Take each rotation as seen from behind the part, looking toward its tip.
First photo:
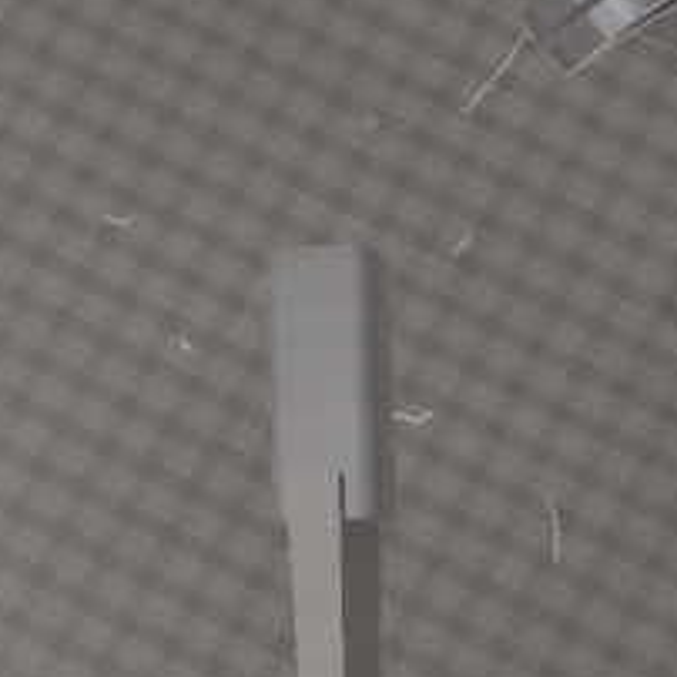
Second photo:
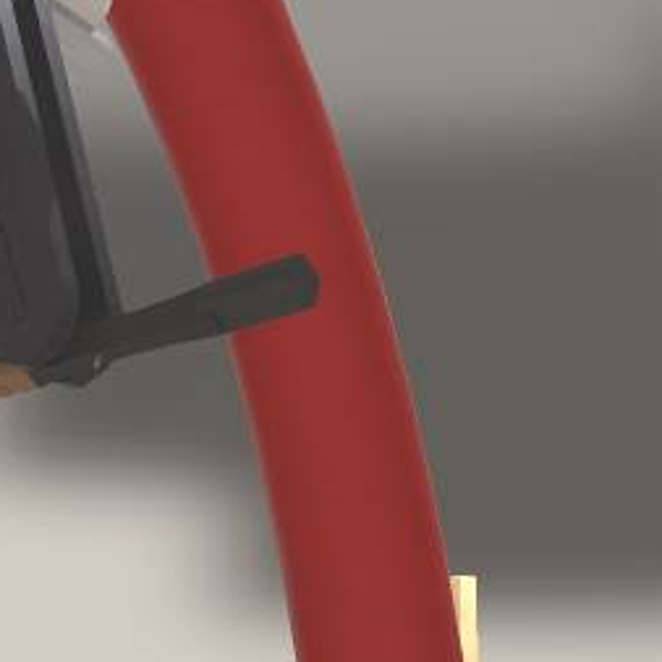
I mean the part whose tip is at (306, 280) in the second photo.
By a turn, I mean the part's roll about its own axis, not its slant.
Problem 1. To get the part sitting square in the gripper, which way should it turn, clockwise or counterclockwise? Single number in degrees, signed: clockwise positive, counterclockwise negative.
28
